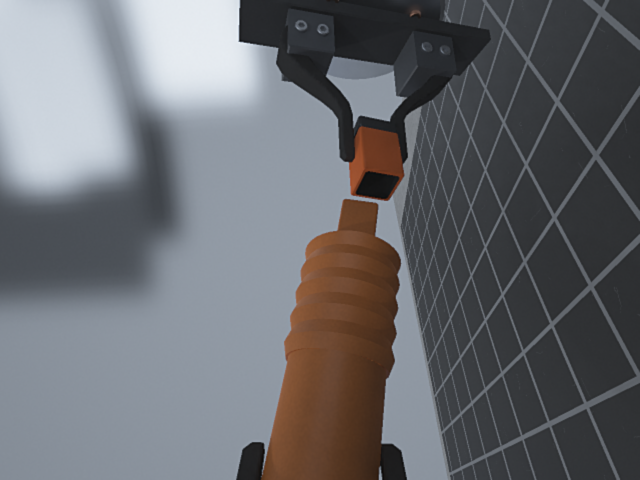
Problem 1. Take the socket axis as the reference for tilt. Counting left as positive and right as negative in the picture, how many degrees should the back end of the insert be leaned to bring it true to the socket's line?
-10°
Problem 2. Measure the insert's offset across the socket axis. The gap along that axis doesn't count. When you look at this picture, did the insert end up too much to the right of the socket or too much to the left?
left
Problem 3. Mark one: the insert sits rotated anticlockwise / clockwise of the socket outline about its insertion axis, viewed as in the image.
anticlockwise
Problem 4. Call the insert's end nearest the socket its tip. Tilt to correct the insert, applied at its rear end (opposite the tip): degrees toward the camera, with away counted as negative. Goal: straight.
-2°
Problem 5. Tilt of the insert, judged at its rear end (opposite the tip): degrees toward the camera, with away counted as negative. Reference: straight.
2°
